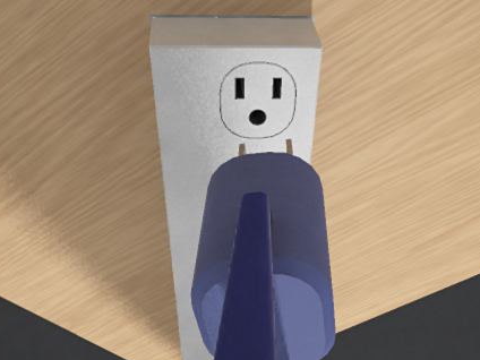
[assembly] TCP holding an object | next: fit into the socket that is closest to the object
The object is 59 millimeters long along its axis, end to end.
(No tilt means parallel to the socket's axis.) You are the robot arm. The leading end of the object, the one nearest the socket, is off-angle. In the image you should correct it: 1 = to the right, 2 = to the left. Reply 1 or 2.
2
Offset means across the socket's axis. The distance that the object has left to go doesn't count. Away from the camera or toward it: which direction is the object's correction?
Away from the camera.
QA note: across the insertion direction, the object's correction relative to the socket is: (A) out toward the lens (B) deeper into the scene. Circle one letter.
B
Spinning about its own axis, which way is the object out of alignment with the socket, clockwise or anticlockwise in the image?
It's out anticlockwise.
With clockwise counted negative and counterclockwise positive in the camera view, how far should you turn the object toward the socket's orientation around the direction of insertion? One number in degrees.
-9°
